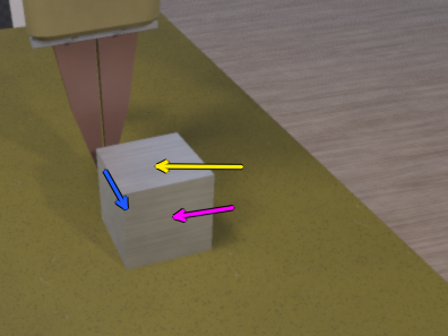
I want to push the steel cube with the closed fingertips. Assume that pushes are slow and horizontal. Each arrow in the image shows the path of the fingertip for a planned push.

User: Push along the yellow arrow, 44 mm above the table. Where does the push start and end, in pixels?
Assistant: From (241, 166) to (157, 166)

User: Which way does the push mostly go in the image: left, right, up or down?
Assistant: left

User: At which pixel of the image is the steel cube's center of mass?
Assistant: (153, 198)

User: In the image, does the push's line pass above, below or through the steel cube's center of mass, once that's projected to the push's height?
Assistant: Above it

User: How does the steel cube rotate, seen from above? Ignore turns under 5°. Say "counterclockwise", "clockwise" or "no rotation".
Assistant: counterclockwise
